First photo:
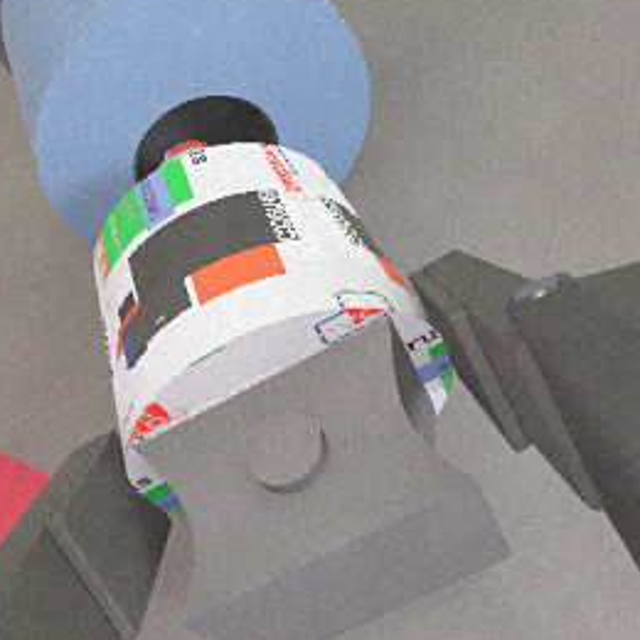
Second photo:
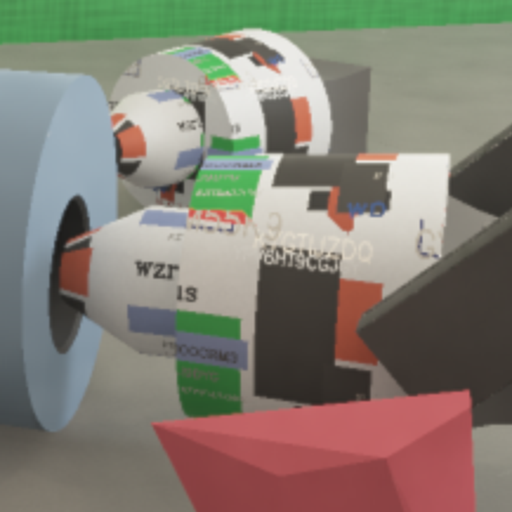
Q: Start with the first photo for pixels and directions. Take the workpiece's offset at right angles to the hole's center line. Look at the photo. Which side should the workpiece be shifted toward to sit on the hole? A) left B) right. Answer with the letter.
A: B
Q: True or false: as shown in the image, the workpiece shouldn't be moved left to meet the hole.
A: True
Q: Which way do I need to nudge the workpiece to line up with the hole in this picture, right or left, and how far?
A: Right, 3.9 mm
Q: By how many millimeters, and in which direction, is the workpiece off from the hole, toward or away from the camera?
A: 1.2 mm toward the camera
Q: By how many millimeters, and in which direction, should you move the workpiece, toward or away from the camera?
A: 1.2 mm away from the camera
